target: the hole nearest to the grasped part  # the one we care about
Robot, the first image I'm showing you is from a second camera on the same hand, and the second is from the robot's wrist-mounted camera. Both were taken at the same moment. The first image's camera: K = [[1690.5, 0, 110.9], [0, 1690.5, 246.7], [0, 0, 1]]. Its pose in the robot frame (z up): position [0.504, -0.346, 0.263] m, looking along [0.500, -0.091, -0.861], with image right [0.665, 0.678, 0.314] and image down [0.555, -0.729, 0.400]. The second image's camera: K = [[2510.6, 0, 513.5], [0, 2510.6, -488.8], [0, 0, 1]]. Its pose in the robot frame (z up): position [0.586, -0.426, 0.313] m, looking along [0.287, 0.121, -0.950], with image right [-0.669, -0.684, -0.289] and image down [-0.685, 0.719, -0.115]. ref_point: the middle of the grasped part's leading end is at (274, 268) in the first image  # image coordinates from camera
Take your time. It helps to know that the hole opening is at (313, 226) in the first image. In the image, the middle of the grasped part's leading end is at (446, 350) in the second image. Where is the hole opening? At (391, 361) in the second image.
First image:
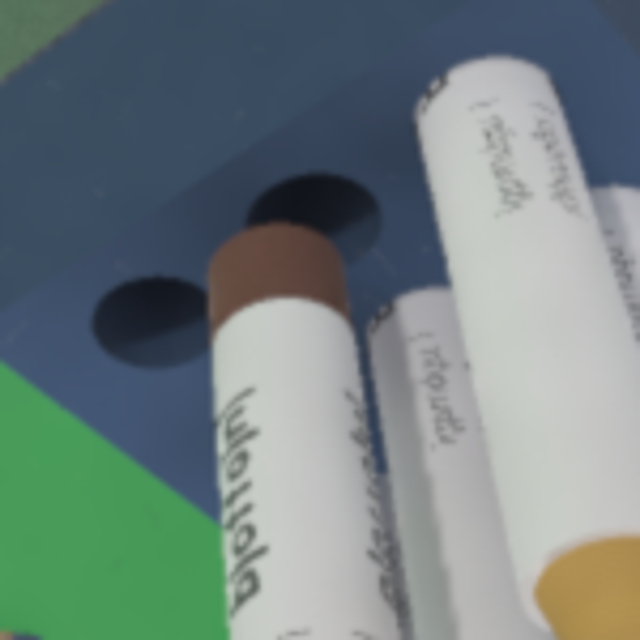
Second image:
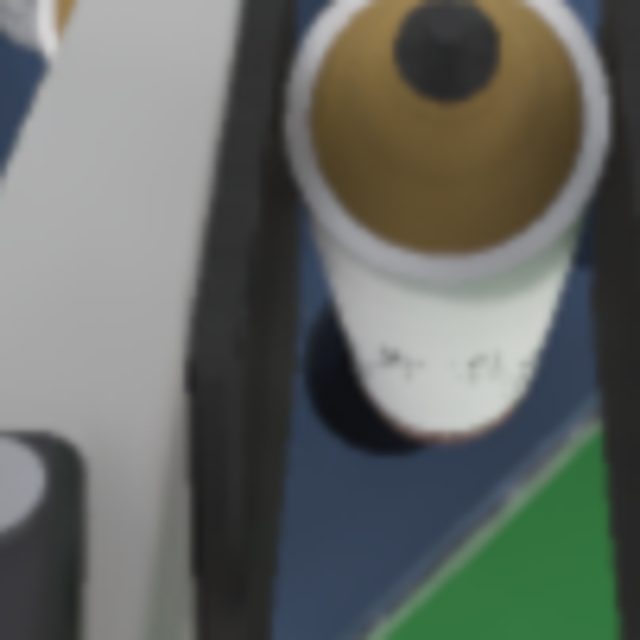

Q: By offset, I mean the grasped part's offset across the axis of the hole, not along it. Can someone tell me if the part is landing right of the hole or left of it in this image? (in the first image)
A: It's landing left of it.
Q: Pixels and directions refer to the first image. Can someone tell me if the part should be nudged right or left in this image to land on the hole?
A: It should be nudged right.
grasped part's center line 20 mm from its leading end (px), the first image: (290, 416)
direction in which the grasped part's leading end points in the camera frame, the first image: [0.00, -0.67, 0.74]
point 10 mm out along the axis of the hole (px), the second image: (388, 349)
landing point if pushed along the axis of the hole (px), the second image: (446, 358)
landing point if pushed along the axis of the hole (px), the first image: (270, 227)
